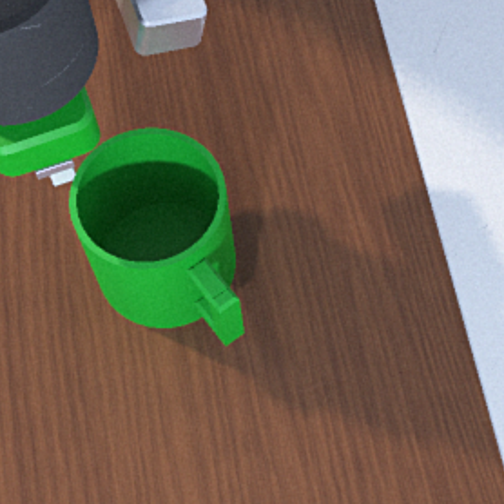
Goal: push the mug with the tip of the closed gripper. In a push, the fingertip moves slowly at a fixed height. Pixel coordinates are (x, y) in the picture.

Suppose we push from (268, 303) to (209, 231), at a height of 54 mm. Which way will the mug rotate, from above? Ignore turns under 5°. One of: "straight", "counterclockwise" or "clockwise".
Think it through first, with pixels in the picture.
In the picture, it goes mostly up.
The center of mass is at (165, 245). Projected to the push's height, it's at (161, 229).
The push's line passes right of the center of mass.
Pushing up, right of the center of mass, turns it counterclockwise.
Answer: counterclockwise
